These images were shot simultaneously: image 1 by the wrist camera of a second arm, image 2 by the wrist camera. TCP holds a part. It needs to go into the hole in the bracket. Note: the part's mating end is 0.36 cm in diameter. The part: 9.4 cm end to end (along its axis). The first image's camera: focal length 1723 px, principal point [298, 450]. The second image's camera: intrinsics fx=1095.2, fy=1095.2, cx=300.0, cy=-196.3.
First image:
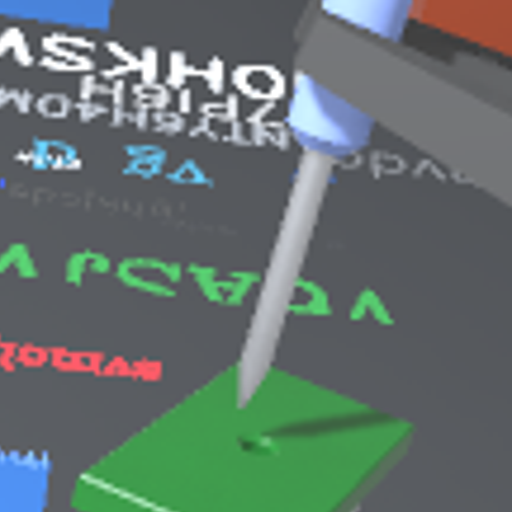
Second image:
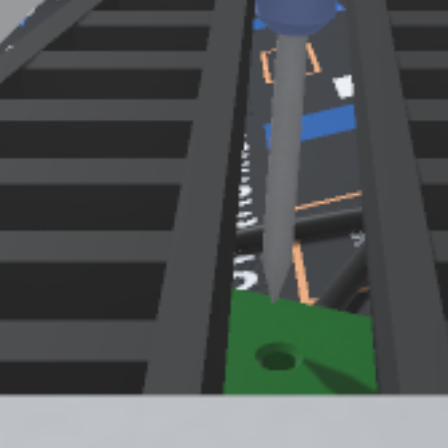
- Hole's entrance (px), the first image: [258, 444]
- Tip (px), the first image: [241, 407]
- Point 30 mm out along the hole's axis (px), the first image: [322, 227]
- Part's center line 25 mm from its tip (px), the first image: [299, 221]
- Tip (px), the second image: [273, 302]
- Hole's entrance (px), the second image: [278, 356]
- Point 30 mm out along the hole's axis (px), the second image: [280, 110]
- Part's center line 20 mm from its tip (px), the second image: [285, 144]
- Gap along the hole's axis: 4.8 mm
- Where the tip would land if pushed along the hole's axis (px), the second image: [273, 339]
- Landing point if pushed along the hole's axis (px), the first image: [232, 440]
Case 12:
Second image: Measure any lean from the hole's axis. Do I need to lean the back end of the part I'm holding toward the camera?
No.
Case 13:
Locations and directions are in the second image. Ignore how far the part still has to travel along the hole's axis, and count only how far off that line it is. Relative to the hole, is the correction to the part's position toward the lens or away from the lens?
Toward the lens
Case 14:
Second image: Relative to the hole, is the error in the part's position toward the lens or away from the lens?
Away from the lens
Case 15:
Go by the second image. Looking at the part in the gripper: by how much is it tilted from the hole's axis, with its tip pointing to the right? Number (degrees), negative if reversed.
-4
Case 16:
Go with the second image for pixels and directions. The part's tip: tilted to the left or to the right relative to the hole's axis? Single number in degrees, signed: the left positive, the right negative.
+4
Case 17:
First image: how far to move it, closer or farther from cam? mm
farther, 1.0 mm
